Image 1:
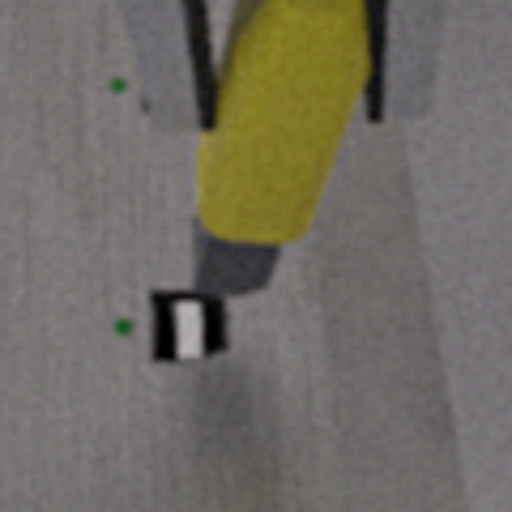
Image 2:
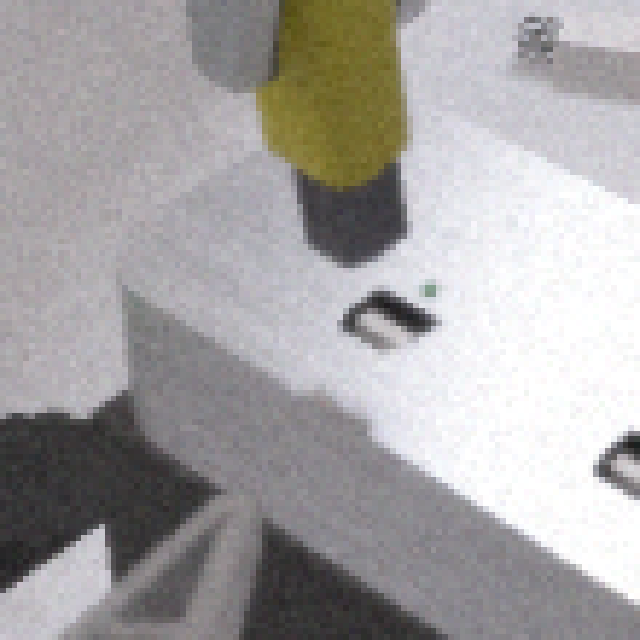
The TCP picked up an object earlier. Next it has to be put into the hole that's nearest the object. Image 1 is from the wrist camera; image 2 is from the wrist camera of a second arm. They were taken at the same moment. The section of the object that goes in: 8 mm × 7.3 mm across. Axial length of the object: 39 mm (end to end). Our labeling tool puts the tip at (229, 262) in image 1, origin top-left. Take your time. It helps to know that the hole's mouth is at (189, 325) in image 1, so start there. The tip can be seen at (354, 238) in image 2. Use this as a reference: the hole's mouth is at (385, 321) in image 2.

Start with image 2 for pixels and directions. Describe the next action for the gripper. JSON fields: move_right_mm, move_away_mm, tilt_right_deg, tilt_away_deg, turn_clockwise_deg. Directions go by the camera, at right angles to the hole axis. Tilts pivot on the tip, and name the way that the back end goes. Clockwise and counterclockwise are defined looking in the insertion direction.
{"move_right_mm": 2.9, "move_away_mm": 2.3, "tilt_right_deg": 6, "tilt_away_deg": 6, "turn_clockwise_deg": -3}
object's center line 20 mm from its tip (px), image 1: (269, 132)
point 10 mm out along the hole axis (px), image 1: (190, 270)
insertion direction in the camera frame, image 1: [-0.03, 0.65, 0.76]
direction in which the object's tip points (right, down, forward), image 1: [-0.17, 0.64, 0.75]
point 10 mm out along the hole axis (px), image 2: (384, 241)
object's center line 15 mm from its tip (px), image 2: (334, 117)
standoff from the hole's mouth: 12 mm
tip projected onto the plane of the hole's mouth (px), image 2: (356, 336)
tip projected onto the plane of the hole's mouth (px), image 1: (225, 328)
